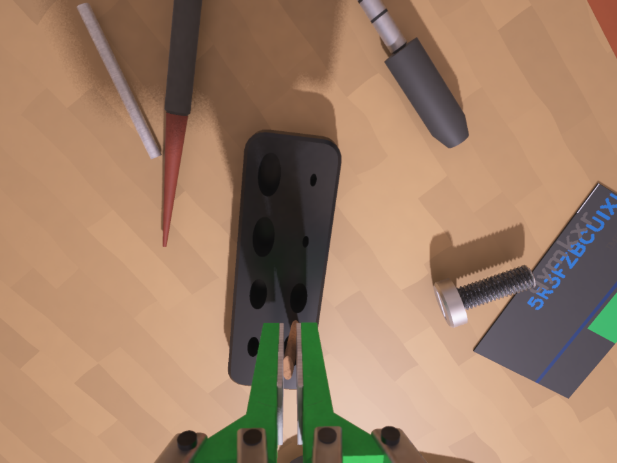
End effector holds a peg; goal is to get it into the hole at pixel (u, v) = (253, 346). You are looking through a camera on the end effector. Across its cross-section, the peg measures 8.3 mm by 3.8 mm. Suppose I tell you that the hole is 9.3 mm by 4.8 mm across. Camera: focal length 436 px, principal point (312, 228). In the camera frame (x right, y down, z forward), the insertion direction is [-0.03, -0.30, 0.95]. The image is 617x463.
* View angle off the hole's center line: 33 degrees
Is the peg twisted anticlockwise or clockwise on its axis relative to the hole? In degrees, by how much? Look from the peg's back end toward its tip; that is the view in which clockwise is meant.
Anticlockwise, 6 degrees
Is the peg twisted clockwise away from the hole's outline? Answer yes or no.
No
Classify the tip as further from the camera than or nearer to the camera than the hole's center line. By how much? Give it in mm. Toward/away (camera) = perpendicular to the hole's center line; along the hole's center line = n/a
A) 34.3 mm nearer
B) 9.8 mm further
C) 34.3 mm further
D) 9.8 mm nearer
D
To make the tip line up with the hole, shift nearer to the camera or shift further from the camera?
Further
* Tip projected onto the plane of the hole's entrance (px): (295, 329)
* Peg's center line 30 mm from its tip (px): (288, 366)
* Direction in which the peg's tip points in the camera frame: [0.04, -0.17, 0.99]
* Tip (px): (295, 330)
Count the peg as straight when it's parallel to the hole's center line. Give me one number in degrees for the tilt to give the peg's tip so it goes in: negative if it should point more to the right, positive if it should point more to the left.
+5°
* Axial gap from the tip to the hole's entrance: 0.7 mm
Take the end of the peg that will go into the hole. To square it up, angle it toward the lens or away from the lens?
Toward the lens
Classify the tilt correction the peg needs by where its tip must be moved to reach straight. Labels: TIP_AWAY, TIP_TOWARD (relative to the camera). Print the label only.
TIP_TOWARD
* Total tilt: 9 degrees
